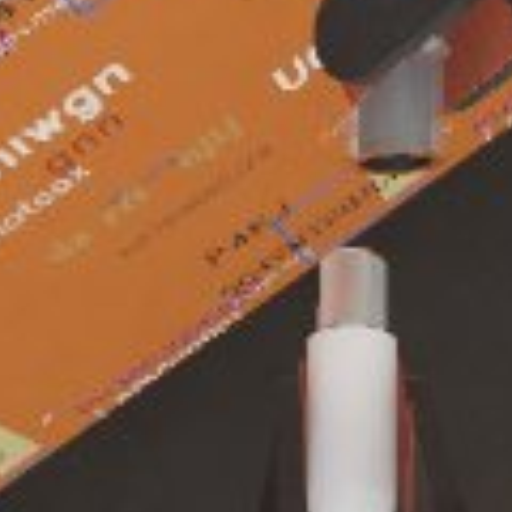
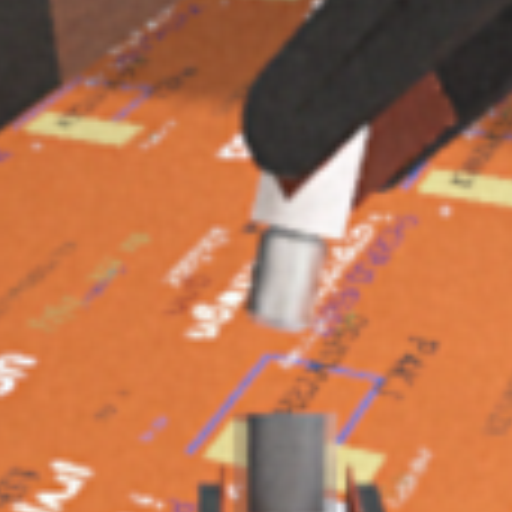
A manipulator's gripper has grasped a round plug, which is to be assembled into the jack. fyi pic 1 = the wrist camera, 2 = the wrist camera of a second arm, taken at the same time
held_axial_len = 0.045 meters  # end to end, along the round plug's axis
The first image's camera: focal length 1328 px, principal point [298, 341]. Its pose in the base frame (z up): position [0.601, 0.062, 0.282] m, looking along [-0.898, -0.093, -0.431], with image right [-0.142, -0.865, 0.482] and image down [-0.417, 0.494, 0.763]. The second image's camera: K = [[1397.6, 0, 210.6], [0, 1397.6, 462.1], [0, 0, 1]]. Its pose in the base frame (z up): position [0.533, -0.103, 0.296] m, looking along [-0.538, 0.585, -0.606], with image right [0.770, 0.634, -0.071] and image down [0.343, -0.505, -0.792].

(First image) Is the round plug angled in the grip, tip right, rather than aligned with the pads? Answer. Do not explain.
yes

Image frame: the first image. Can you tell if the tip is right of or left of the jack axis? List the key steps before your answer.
Tip at [352, 256], jack at [395, 162]
Gap along the axis ≈ 12.5 mm
Pushed straight in, it lands at [350, 174]
Its miss has a component of 44.7 px left
Scale that way ≈ 6.71 px/mm
Offset = 44.7 / 6.71 = 6.7 mm
So: left

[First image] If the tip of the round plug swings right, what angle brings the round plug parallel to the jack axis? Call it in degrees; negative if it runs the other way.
-1

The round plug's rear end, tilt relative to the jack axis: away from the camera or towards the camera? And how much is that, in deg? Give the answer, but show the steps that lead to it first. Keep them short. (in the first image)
If it were straight, the round plug would be seen about 81° from end-on
It's seen about 66° from end-on
Its rear end leans 81 - 66 = 15° towards the camera, so its tip points away from the camera
So: towards, 15 degrees

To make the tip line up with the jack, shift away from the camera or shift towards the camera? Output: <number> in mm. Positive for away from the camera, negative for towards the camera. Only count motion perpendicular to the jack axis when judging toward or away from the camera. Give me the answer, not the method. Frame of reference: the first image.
-7.1
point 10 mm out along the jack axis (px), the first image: [396, 230]
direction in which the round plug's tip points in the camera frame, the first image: [0.02, -0.93, 0.35]
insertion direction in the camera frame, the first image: [-0.02, -0.99, 0.10]
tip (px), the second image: [274, 326]
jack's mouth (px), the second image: [286, 413]
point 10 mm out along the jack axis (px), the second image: [286, 340]
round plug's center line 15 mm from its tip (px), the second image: [298, 222]
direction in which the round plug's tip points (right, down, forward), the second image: [-0.21, 0.96, 0.18]
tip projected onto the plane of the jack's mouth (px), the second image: [274, 413]

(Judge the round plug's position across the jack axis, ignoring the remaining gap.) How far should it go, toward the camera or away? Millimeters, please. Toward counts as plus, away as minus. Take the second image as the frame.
+9.6 mm

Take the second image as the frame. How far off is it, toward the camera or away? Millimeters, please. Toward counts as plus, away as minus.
-9.6 mm

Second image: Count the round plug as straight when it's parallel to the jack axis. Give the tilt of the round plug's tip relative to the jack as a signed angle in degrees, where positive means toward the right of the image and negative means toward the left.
-13°
